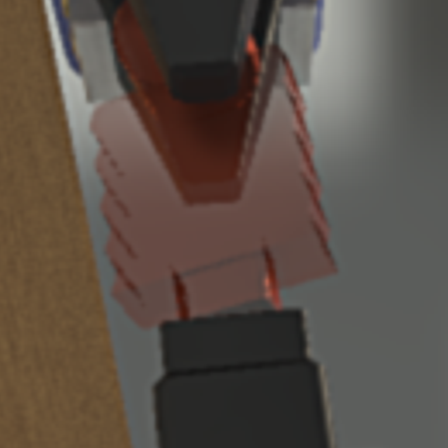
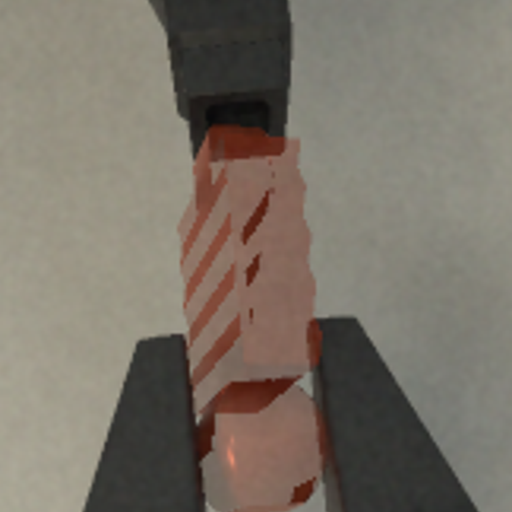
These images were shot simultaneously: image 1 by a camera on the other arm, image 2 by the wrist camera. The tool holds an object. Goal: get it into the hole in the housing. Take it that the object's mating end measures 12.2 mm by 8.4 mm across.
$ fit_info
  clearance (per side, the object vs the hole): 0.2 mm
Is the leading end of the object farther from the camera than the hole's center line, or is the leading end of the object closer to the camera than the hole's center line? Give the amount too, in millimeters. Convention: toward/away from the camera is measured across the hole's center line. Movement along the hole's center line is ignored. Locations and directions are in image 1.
Farther, 1.5 mm
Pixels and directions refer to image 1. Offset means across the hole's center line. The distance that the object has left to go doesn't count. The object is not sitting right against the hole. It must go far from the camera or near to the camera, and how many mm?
Near to the camera, by 1.5 mm.
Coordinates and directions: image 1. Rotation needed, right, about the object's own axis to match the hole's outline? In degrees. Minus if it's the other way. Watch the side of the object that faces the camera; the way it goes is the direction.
16.3
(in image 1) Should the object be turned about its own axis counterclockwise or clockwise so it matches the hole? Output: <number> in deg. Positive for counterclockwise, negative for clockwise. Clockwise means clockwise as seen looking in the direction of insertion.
16.3
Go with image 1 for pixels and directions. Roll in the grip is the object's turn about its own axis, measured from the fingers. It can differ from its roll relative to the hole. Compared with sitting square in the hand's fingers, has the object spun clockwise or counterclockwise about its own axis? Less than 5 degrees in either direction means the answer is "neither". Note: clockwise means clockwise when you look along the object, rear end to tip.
Clockwise
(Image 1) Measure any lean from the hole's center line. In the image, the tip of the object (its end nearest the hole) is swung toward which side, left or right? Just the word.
right
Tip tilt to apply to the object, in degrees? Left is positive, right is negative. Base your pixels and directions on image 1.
+2.2°
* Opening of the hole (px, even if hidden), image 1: [233, 340]
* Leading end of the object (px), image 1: [232, 323]
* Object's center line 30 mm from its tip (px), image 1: [200, 125]
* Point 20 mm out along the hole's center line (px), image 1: [216, 199]
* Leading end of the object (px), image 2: [229, 148]
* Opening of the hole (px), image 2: [238, 127]
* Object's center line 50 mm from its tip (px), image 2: [263, 509]
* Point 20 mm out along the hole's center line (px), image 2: [254, 262]
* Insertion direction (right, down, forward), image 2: [-0.12, -0.97, 0.21]
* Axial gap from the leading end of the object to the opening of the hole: 3.1 mm
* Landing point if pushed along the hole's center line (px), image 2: [227, 128]
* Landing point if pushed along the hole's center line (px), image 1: [235, 345]
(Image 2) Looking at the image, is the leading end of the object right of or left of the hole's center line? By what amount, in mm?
Left, 1.5 mm
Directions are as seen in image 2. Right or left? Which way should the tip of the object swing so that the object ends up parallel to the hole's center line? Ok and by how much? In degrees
Left, 1.2 degrees
